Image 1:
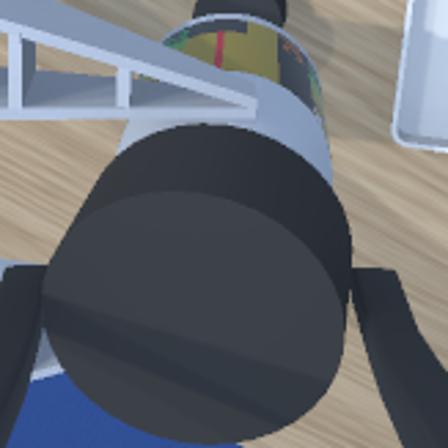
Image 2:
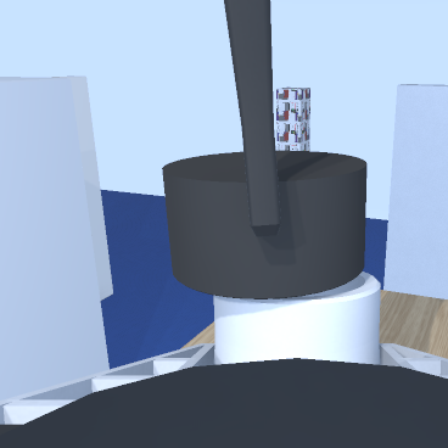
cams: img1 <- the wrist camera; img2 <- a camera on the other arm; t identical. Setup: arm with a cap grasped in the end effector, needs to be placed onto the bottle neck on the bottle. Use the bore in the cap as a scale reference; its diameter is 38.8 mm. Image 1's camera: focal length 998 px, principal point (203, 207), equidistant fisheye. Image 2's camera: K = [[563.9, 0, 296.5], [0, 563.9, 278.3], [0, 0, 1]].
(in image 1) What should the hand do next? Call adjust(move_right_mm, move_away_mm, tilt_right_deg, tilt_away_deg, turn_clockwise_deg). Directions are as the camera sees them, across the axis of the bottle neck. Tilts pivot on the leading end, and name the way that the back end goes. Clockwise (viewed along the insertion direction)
adjust(0.4, 6.3, 7, 1, 0)
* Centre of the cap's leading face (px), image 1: (215, 247)
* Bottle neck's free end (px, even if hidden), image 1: (216, 268)
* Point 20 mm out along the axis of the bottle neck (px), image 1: (211, 343)
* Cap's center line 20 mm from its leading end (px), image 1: (192, 319)
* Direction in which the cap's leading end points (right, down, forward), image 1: [0.17, -0.47, 0.87]
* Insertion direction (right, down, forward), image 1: [0.05, -0.50, 0.87]
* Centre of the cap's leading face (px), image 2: (269, 263)
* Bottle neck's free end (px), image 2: (297, 279)
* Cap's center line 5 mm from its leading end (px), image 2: (268, 242)
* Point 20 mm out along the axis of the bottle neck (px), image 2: (297, 190)
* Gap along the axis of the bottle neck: 3.7 mm
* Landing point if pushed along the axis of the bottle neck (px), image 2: (269, 279)
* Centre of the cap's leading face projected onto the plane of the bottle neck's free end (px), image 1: (216, 235)
